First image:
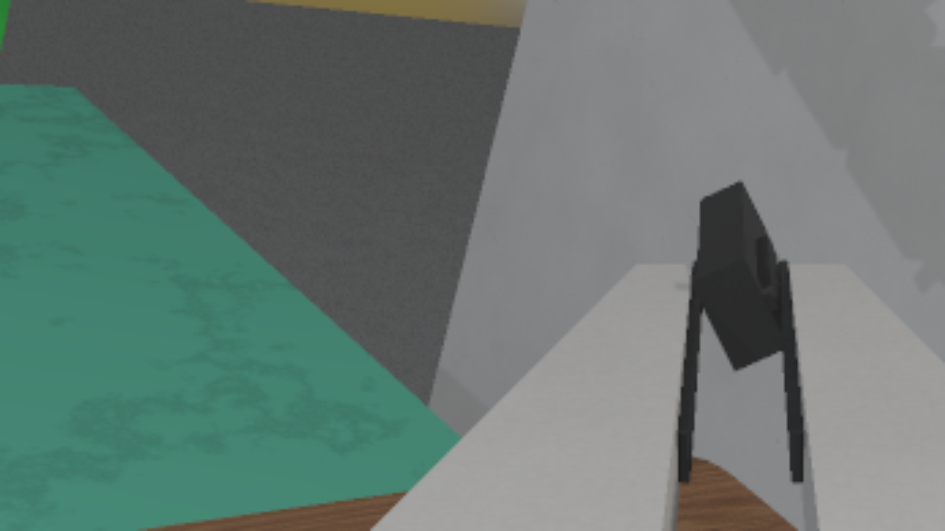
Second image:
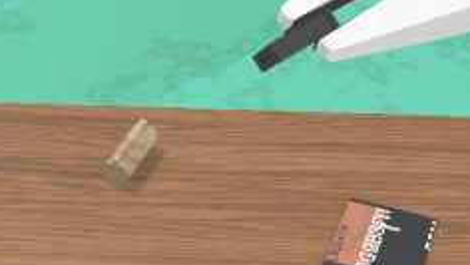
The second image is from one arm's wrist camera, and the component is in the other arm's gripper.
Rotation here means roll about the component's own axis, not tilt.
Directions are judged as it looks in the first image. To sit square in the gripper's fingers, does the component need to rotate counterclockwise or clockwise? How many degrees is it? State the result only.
25° clockwise

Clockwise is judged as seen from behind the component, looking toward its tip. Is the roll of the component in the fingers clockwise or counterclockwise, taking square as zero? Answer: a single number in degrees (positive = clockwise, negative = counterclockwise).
-25

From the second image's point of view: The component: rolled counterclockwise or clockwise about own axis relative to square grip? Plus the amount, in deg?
25° clockwise
